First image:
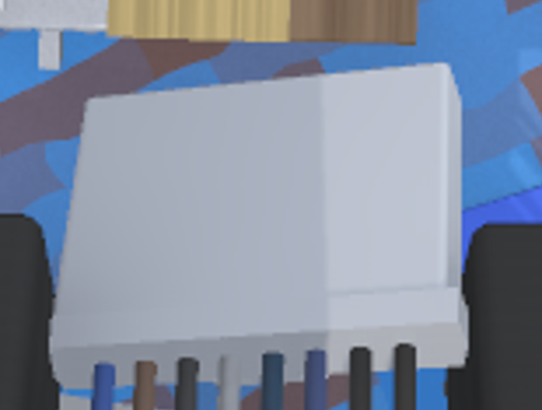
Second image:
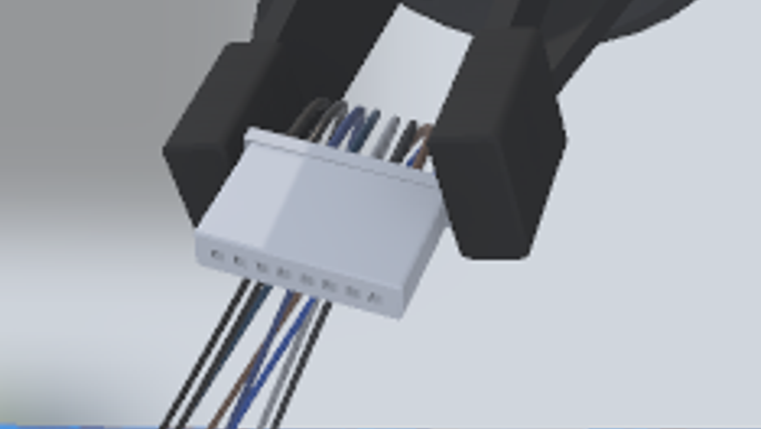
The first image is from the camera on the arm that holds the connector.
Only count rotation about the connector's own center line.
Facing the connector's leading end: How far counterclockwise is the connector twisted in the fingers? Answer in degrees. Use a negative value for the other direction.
-17
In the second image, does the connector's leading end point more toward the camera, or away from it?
Toward
